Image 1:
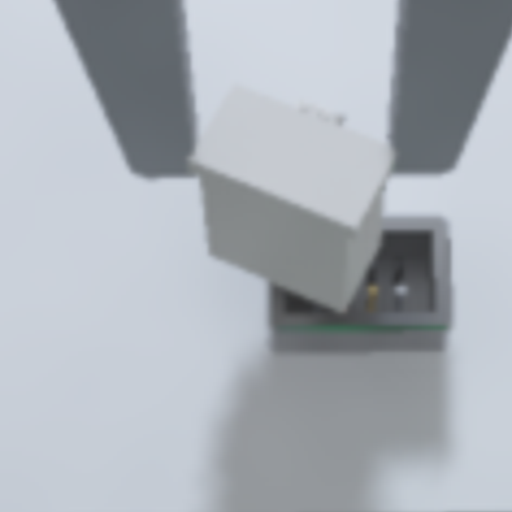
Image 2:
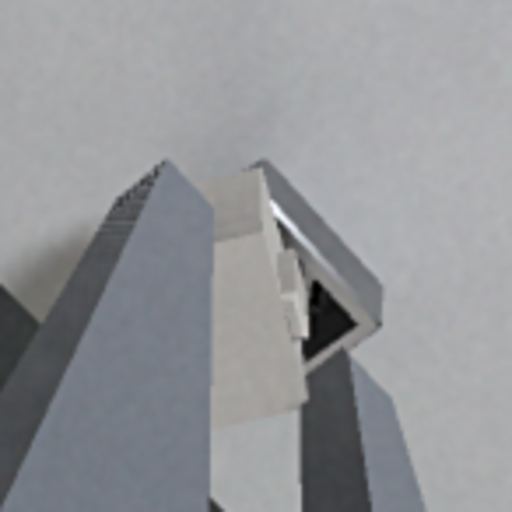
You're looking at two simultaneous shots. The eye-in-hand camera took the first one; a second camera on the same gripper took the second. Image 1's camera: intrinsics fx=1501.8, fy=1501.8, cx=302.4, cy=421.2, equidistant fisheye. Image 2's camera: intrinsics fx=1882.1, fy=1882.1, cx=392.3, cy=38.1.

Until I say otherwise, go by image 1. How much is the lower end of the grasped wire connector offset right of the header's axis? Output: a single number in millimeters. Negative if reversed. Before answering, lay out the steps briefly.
Leading end at (294, 251), header at (359, 271)
Gap along the axis ≈ 1.8 mm
Pushed straight in, it lands at (294, 258)
Its miss has a component of 65.2 px left
Scale that way ≈ 11.3 px/mm
Offset = 65.2 / 11.3 = 5.8 mm
So: -5.8
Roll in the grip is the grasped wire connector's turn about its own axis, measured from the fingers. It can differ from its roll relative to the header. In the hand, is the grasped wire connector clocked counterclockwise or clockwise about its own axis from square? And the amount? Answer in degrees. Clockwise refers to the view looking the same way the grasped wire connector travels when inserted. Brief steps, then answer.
Across its leading end, its midline runs from (228, 223) to (361, 279)
Square in the fingers, that would run from (220, 252) to (368, 250)
So it's rolled about 26° clockwise
So: Clockwise, 26°
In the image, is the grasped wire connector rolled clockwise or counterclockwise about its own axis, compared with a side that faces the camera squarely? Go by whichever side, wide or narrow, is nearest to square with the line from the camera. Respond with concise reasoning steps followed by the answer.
Across its leading end, its midline runs from (228, 223) to (361, 279)
Square to the camera, that would run from (220, 252) to (368, 250)
So it's rolled about 26° clockwise
So: Clockwise
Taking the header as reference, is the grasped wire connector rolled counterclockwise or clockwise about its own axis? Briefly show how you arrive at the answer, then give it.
Across its leading end, its midline runs from (228, 223) to (361, 279)
Matched to the header, that would run from (220, 252) to (368, 250)
So it's rolled about 26° clockwise
So: Clockwise
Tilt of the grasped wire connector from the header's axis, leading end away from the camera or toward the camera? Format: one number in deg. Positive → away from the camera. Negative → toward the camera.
-7
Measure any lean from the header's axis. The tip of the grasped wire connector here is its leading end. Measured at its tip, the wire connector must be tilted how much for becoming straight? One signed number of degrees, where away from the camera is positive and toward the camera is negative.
+7°
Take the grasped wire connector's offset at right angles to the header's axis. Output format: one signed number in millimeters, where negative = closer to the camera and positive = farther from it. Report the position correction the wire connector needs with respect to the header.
-1.0
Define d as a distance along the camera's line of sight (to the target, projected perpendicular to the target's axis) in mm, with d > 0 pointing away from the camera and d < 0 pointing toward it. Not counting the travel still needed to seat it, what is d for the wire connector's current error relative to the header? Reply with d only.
1.0
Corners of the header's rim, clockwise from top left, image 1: (283, 230), (432, 229), (436, 312), (284, 313)
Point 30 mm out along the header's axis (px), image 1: (373, 119)
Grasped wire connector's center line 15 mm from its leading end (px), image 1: (293, 160)
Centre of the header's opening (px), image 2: (272, 295)
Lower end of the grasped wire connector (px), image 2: (236, 248)
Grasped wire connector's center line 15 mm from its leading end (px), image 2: (234, 326)
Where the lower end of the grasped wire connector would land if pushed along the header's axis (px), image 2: (238, 239)
